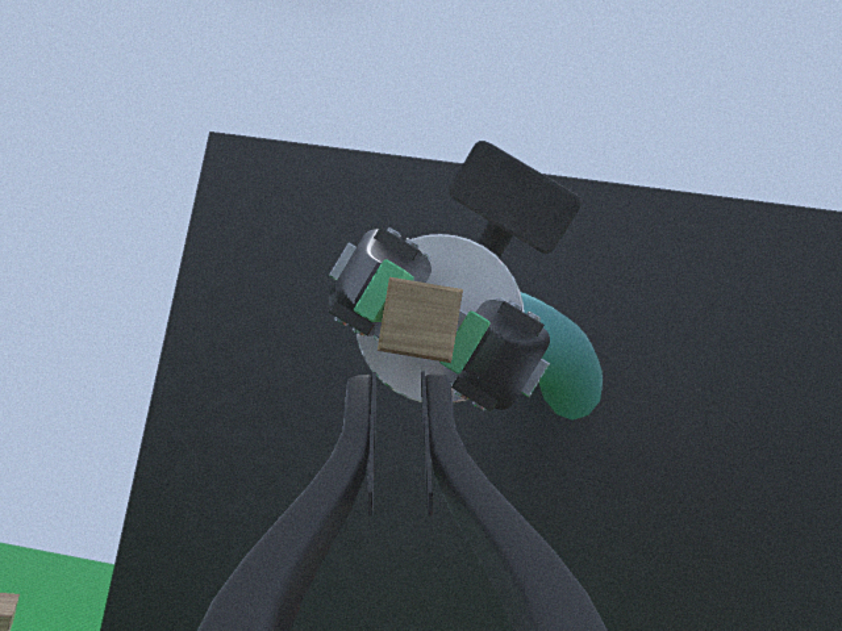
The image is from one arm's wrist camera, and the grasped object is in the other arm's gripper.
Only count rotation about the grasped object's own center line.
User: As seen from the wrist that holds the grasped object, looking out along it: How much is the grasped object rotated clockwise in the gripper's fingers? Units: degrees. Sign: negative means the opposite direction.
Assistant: 22
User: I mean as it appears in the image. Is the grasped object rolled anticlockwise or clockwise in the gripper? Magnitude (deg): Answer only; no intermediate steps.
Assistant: Anticlockwise, 22 degrees
